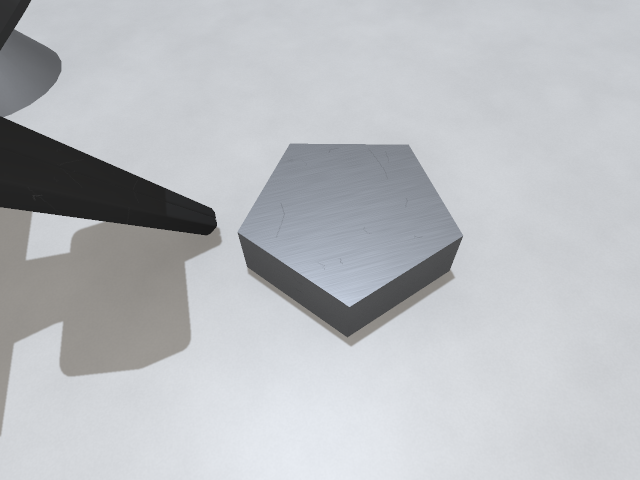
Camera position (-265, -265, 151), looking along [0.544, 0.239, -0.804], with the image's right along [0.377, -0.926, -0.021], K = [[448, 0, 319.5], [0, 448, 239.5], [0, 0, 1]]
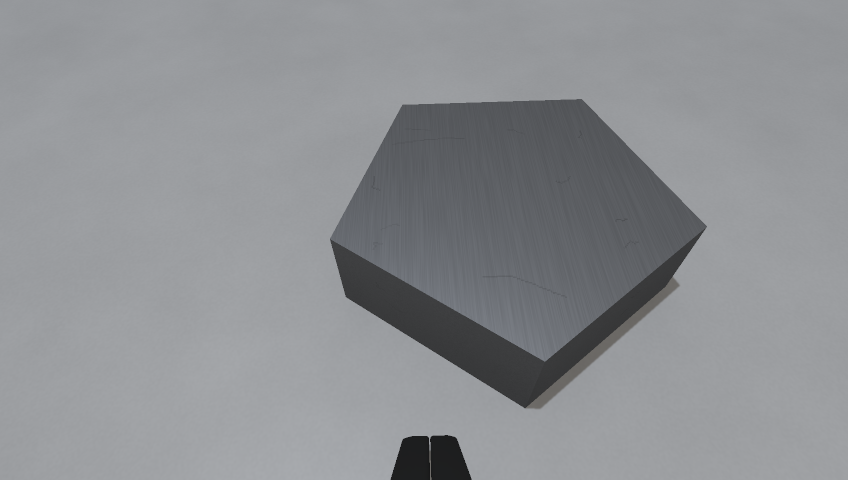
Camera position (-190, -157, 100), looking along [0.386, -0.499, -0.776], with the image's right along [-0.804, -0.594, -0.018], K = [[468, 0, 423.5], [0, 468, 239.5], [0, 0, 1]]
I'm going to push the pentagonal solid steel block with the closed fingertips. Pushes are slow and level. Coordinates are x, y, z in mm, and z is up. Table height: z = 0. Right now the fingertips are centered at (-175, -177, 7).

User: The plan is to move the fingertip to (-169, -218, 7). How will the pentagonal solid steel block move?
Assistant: It slides, and turns counterclockwise by about 10° (seen from above).

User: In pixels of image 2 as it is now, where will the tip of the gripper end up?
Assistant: (511, 285)

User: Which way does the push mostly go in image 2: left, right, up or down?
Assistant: up

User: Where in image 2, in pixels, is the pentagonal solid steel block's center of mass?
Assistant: (504, 222)
